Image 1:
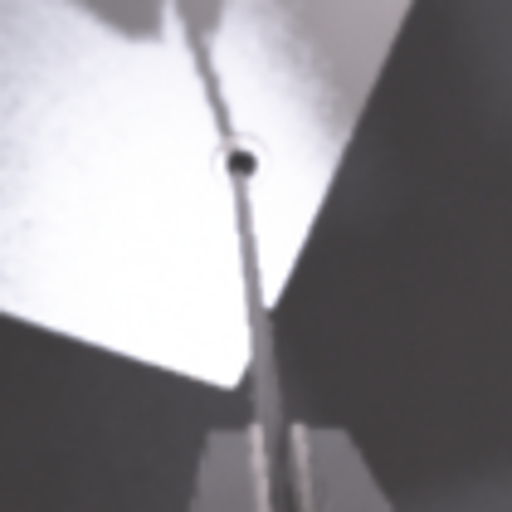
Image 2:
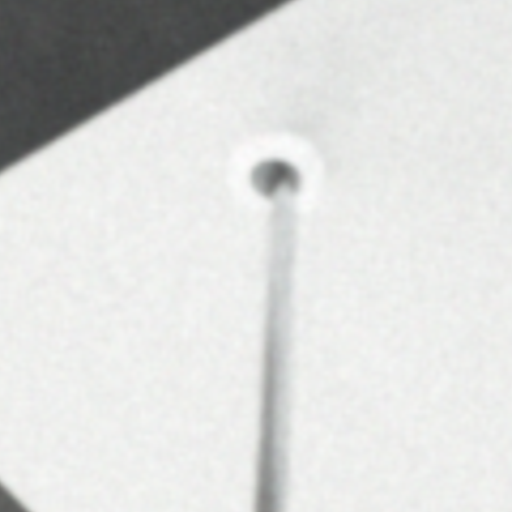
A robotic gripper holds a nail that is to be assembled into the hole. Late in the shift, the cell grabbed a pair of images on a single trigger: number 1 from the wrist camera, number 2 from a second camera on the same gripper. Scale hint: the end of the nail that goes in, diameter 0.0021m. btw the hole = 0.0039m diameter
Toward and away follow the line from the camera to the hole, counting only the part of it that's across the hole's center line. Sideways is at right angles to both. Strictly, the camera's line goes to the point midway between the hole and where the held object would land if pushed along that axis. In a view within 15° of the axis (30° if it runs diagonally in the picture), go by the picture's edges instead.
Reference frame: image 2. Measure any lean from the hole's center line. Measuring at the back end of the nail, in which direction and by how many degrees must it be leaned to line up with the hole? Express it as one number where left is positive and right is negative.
+6.1°
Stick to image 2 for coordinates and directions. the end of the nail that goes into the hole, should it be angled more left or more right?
right
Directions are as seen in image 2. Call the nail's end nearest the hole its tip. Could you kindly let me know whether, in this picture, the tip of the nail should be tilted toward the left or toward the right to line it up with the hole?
The tip should be tilted toward the right.
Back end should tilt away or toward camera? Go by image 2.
away
